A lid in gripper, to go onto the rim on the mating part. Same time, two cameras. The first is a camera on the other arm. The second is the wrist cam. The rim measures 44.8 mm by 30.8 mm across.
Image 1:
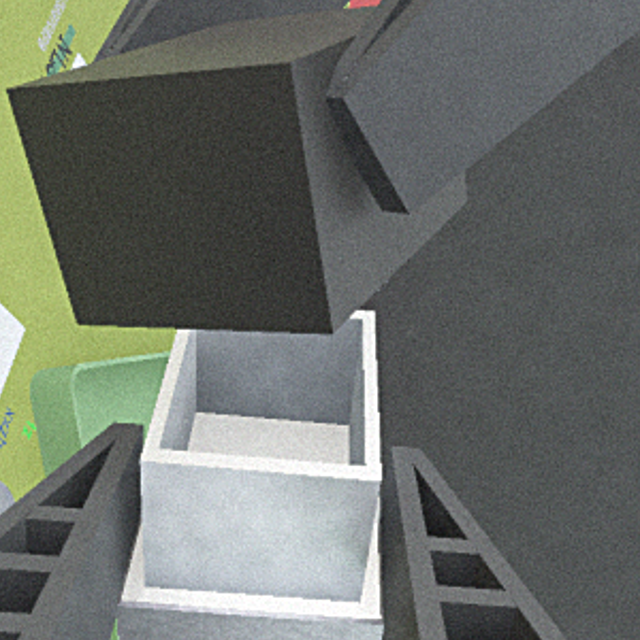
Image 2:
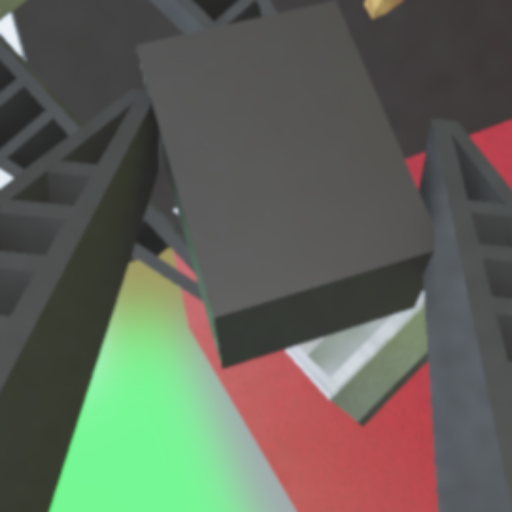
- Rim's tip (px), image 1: (272, 376)
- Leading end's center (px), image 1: (289, 259)
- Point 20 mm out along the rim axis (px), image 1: (281, 251)
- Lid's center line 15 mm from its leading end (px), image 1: (270, 149)
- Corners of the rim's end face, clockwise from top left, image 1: (187, 294), (373, 311), (380, 480), (140, 460)
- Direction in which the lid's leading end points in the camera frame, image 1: [0.14, 0.86, 0.49]
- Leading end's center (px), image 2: (278, 215)
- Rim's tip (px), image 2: (290, 227)
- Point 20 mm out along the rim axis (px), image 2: (264, 191)
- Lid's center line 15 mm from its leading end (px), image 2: (280, 180)
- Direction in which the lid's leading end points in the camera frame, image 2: [-0.07, 0.49, 0.87]
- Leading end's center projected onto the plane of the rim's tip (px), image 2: (299, 244)
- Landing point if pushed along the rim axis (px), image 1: (282, 361)
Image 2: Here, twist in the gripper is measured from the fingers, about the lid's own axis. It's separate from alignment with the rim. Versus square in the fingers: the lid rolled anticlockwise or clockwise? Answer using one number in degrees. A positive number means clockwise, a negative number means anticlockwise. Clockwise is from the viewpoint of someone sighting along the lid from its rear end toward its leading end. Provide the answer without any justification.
-23
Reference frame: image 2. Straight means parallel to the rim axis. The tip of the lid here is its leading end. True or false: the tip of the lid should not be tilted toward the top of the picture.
False
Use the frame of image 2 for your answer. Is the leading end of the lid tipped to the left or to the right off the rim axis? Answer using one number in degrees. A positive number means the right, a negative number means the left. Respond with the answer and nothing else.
-16
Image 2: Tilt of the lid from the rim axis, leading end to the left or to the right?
Left
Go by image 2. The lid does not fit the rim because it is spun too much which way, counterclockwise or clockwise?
clockwise
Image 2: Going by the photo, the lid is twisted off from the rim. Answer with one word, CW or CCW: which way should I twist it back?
CCW
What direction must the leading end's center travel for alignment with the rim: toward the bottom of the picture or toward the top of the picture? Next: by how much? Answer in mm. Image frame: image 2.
3.9 mm up
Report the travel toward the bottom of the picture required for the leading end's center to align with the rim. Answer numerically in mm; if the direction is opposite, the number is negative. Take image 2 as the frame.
-3.9
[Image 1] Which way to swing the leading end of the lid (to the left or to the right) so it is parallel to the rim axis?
Left
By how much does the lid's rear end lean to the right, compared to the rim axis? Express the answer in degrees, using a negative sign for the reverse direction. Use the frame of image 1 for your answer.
-14
